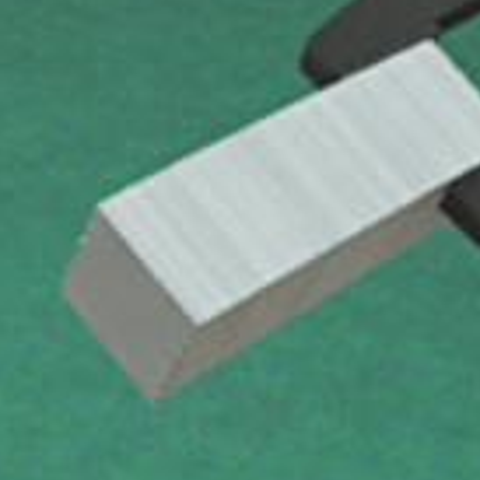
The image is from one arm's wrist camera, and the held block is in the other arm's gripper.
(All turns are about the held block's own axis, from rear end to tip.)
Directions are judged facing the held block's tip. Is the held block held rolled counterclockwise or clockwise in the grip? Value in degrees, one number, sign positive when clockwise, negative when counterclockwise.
4

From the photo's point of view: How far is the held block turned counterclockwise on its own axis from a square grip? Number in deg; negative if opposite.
-4
